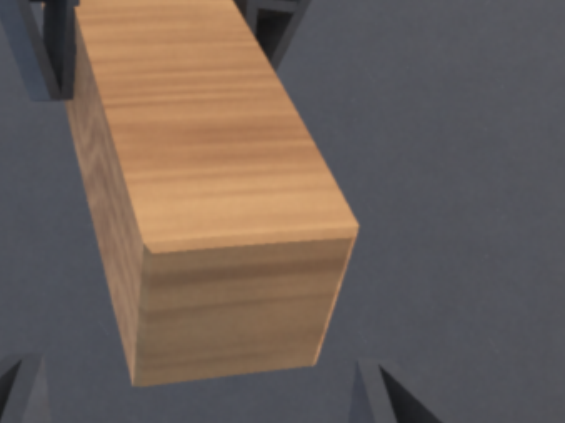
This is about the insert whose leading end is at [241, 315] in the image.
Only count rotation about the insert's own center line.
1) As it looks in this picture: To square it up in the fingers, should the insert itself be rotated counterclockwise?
No
